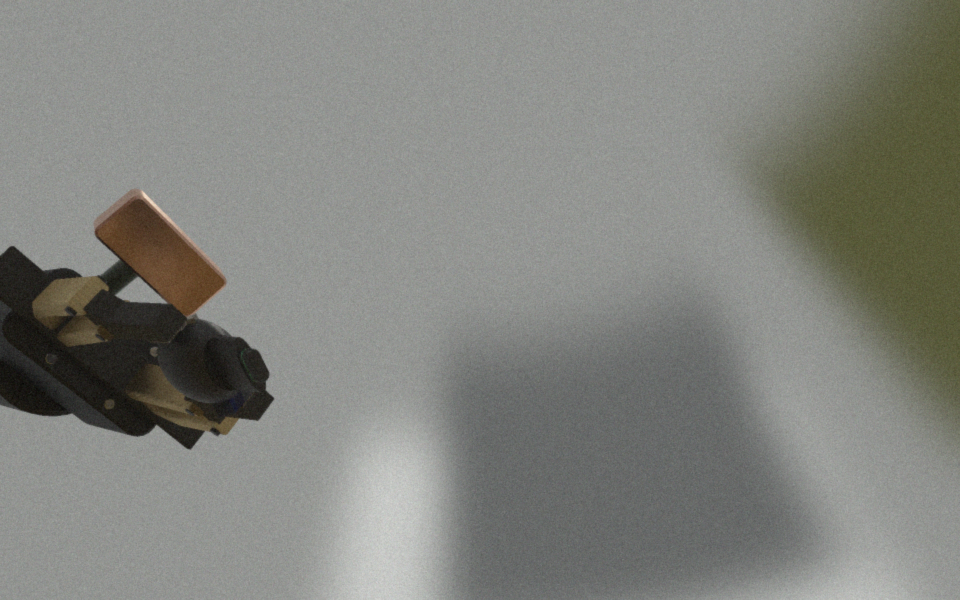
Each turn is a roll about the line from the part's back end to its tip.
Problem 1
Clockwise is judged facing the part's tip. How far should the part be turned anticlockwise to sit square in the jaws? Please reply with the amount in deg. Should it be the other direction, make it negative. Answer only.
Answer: +20
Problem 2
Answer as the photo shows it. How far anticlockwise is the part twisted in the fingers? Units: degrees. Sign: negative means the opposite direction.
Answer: -20
